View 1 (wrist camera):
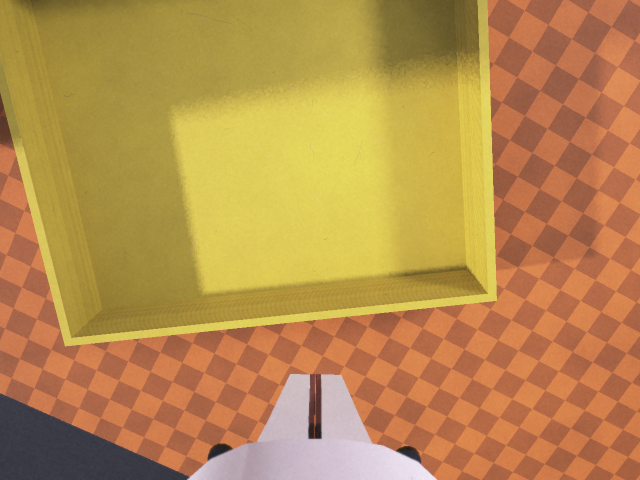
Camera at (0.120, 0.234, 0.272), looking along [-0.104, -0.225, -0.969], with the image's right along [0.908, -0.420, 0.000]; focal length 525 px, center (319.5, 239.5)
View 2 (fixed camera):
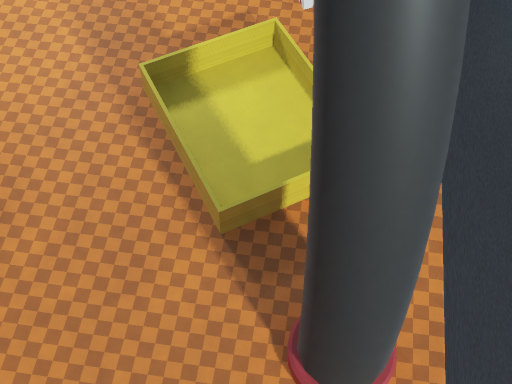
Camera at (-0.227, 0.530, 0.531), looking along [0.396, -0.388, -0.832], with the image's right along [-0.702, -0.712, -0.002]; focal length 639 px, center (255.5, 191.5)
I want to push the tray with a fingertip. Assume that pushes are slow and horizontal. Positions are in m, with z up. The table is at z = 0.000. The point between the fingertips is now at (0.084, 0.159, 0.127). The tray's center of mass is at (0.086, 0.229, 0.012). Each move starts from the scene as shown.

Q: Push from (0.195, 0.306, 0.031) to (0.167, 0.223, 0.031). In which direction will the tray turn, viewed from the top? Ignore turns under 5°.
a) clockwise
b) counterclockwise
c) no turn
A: a

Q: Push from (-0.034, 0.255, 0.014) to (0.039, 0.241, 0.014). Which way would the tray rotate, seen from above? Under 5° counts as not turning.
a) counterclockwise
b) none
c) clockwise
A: b

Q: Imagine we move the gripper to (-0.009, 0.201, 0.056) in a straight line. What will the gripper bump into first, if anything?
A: Nothing

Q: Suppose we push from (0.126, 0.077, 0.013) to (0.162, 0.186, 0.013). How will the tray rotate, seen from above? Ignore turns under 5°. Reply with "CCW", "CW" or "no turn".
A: CCW

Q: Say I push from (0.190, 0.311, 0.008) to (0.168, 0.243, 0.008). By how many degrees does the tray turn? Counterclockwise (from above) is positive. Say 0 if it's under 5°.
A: -17

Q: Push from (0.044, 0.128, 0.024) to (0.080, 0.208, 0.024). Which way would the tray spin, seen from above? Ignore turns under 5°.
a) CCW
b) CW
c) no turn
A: c

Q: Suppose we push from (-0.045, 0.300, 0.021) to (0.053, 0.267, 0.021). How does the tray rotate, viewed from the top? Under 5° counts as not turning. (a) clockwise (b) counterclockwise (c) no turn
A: a

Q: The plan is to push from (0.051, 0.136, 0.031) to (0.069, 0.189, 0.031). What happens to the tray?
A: It slides along with almost no turn.

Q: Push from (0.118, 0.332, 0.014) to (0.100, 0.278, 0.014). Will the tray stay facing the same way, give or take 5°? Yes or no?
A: Yes

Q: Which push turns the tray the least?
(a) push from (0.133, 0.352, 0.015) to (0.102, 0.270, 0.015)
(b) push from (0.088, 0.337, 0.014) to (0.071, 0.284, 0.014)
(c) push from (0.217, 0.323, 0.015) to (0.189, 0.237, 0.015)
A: (a)
